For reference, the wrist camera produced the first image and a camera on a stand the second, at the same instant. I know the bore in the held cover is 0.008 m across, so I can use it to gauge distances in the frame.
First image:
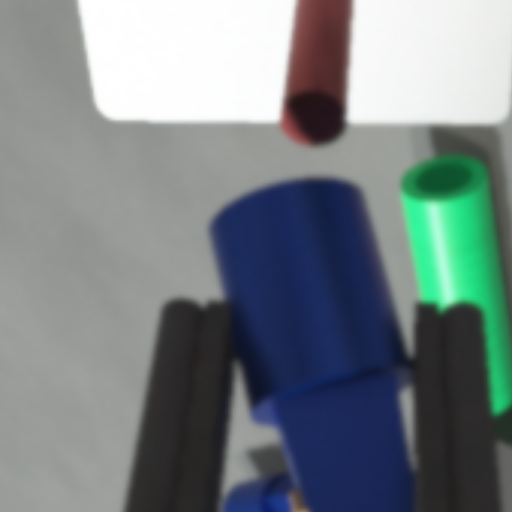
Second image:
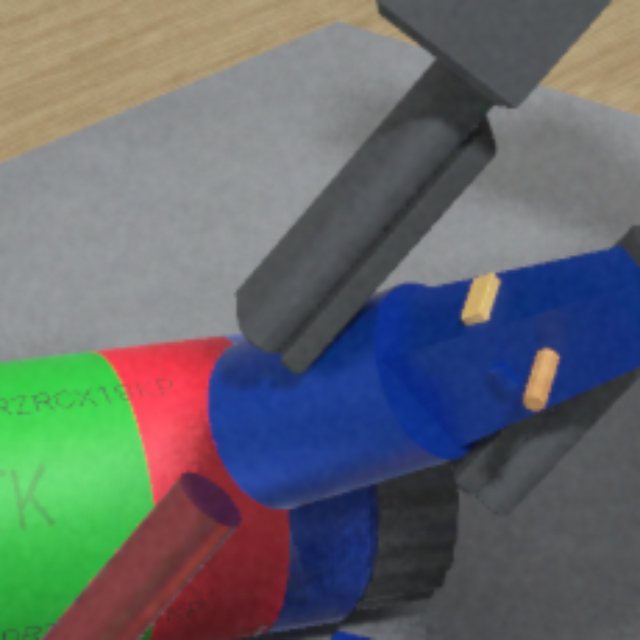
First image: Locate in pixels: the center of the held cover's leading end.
[286, 212]
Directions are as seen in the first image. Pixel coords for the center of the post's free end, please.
[313, 119]
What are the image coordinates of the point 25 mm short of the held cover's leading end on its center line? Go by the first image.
[346, 449]
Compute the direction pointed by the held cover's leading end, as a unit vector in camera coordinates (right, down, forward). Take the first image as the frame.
[-0.25, -0.90, 0.35]
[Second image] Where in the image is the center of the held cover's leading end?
[263, 425]
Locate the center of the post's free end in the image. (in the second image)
[210, 499]
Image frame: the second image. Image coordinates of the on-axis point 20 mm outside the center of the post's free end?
[338, 351]
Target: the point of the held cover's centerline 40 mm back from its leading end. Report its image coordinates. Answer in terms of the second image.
[620, 308]
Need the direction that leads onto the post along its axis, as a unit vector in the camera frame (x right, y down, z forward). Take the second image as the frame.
[-0.62, 0.69, 0.38]
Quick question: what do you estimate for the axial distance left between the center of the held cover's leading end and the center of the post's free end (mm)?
11.1 mm
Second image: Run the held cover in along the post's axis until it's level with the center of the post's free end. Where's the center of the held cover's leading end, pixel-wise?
[193, 507]
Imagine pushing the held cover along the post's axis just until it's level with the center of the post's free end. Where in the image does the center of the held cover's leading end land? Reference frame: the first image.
[294, 146]
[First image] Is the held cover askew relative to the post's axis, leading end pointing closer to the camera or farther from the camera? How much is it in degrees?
closer, 25°
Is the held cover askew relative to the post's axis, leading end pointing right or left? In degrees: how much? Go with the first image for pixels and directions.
left, 19°
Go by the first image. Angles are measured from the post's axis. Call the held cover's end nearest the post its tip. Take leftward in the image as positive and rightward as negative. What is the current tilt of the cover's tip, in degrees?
19°
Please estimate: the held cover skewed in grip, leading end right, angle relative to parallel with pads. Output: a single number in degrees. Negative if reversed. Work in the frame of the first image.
-15
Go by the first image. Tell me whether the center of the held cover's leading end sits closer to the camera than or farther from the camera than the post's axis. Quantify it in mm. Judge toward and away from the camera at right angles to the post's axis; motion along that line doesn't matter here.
farther, 3.9 mm
